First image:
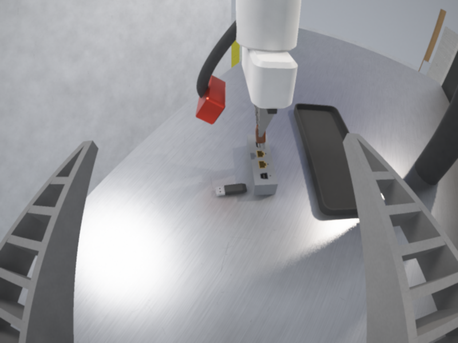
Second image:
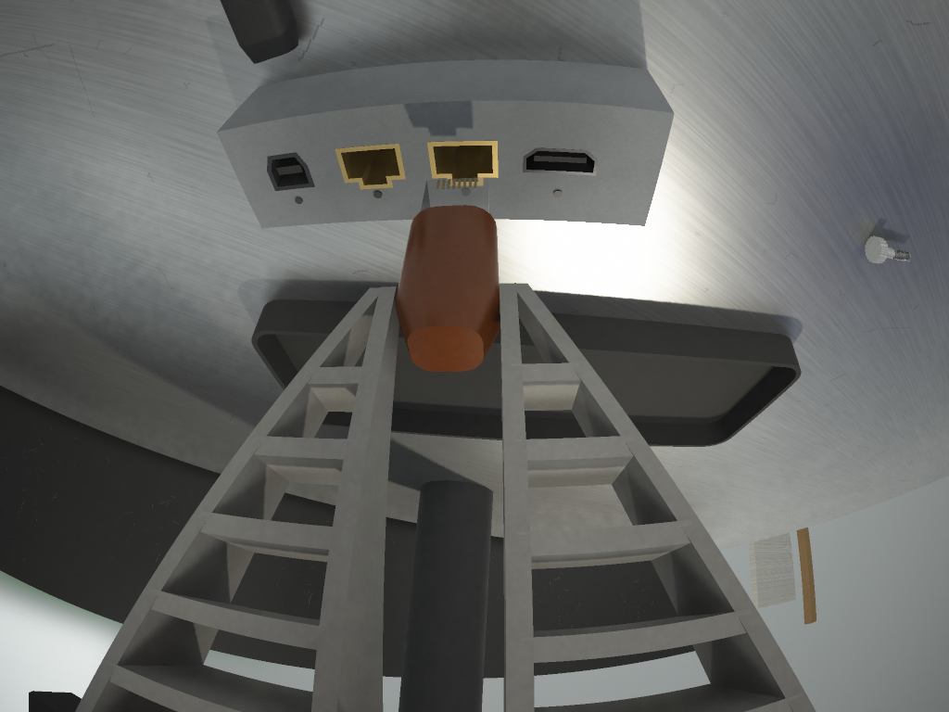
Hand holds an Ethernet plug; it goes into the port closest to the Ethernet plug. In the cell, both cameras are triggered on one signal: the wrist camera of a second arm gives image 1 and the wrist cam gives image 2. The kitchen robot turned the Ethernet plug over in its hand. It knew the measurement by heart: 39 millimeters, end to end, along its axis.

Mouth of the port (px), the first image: (259, 153)
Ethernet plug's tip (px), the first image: (260, 148)
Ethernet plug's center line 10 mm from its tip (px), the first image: (260, 143)
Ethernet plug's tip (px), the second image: (458, 192)
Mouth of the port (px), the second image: (463, 159)
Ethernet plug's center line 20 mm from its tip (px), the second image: (453, 256)
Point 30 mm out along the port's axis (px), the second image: (448, 258)
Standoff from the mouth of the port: 11.5 mm
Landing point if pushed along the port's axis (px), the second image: (463, 160)
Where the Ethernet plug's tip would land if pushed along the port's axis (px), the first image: (260, 153)

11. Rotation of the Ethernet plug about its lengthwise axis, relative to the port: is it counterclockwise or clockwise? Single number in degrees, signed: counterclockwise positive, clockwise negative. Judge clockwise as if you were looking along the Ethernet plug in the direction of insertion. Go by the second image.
0

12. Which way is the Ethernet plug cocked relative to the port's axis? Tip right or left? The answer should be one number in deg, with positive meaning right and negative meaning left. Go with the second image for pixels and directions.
-2

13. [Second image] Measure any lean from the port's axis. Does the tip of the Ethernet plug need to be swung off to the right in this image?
Yes.

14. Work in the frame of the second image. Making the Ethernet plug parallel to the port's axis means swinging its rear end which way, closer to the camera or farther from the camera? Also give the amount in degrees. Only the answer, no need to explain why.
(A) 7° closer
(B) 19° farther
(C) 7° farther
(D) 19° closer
C

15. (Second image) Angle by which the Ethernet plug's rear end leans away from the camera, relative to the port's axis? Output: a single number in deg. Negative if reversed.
-7
